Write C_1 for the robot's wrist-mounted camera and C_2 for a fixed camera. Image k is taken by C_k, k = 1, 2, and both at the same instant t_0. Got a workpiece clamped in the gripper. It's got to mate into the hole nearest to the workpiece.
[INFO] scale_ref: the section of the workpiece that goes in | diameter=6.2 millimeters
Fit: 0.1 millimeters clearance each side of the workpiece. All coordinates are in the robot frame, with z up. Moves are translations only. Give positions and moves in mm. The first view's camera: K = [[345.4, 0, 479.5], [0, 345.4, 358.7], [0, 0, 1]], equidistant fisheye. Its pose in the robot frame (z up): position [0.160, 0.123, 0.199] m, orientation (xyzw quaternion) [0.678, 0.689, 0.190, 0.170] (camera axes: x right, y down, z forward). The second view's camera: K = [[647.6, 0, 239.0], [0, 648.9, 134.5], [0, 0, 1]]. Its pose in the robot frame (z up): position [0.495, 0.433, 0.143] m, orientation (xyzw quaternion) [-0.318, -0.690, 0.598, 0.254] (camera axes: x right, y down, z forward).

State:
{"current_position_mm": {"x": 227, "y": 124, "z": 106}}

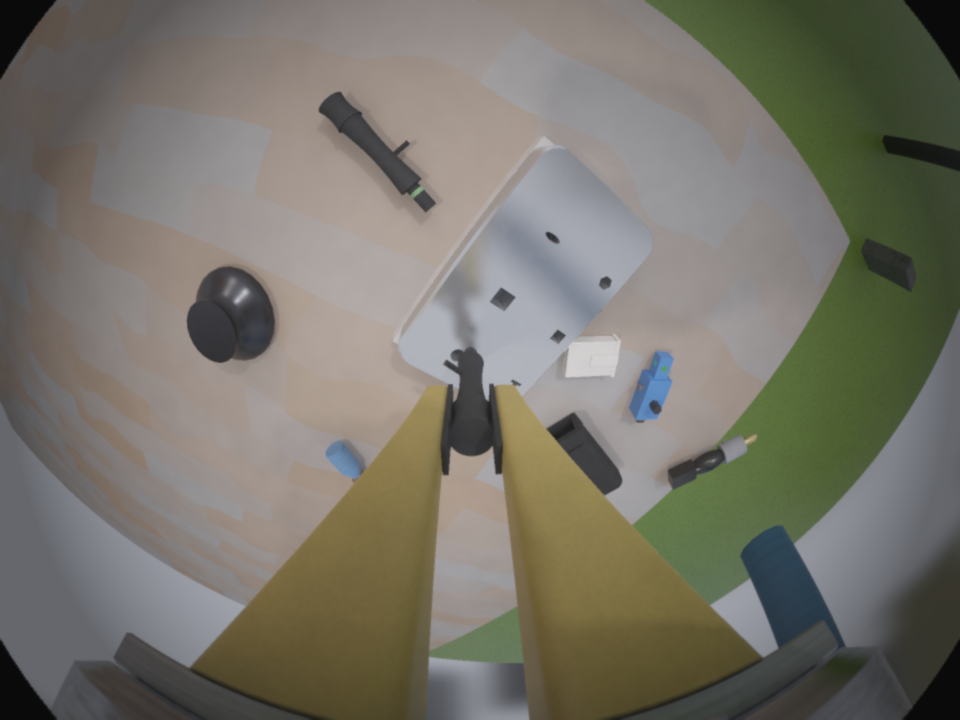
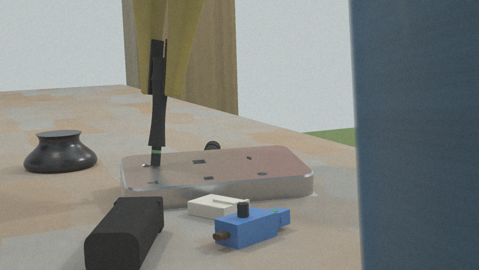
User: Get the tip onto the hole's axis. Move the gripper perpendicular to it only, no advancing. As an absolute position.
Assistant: {"x": 229, "y": 118, "z": 106}
